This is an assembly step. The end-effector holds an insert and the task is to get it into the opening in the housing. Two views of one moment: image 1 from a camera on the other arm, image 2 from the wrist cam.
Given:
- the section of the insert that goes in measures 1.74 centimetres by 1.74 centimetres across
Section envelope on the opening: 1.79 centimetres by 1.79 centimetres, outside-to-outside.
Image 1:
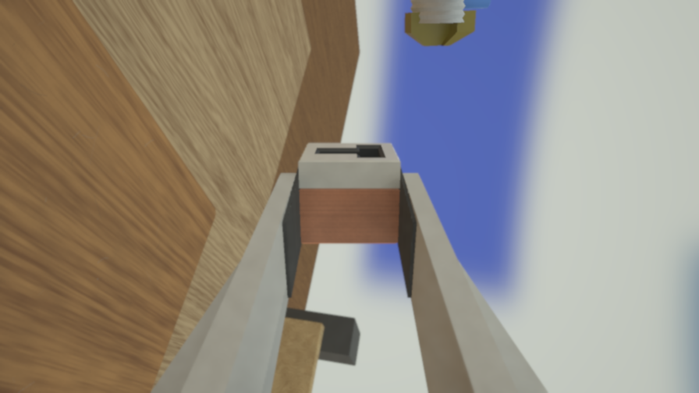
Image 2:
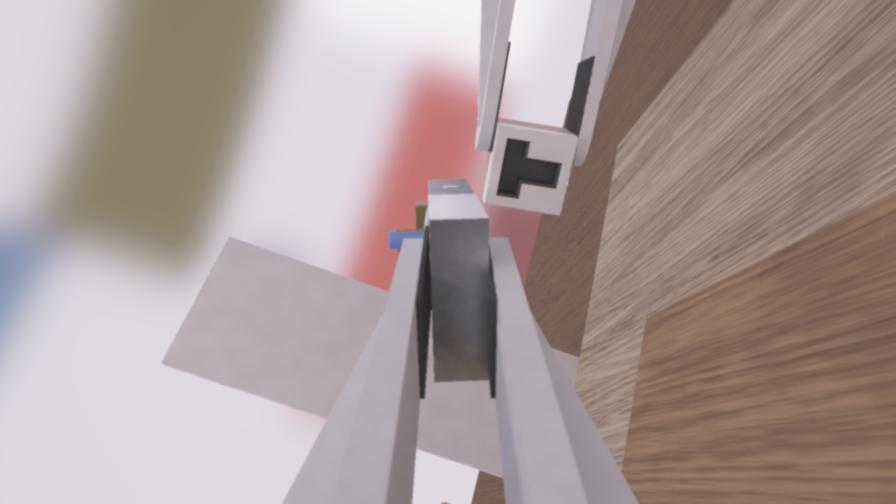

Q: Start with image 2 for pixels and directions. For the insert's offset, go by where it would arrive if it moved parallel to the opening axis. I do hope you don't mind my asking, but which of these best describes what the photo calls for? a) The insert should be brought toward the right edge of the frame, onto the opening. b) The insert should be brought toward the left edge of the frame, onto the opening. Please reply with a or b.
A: a

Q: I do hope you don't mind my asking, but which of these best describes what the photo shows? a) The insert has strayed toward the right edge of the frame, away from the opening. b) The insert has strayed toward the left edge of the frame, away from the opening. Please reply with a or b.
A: b

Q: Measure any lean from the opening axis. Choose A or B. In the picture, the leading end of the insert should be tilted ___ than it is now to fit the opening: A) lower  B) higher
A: B

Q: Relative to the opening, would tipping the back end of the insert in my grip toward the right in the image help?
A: No

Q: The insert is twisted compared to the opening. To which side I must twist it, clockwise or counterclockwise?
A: Clockwise

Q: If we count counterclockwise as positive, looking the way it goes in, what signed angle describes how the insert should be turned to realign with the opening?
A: -10°

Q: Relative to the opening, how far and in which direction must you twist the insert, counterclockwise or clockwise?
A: Twist it 10° clockwise.

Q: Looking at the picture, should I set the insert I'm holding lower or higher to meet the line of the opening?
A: higher

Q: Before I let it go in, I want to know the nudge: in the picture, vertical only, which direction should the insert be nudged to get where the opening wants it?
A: Up
